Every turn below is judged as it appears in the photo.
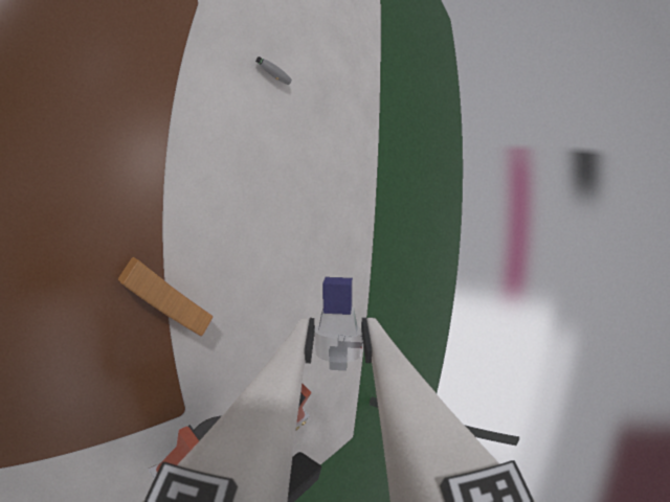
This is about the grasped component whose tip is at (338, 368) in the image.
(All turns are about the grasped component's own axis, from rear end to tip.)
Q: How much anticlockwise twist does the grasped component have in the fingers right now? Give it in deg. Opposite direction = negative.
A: -7
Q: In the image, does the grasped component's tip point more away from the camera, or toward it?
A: Away
